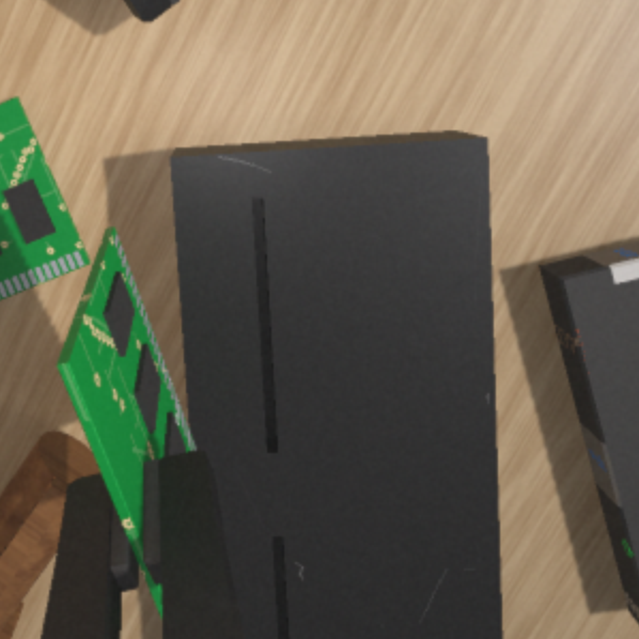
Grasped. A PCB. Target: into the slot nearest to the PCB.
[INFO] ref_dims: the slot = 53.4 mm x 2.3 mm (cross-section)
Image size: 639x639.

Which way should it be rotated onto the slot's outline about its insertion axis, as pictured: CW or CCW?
CW
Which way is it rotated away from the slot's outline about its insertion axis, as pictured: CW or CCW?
CCW
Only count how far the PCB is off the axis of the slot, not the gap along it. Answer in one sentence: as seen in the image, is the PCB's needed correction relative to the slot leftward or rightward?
Its needed correction is rightward.
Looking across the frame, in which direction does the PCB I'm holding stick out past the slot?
To the left.
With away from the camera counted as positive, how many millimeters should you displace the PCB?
-0.7 mm
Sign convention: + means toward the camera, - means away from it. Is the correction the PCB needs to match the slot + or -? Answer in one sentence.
The correction is +.
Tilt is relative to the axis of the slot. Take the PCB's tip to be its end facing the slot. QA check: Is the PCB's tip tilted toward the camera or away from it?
The tip is tilted 11.3° toward the camera.
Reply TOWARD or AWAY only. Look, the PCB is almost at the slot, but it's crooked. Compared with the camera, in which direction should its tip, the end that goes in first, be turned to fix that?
AWAY
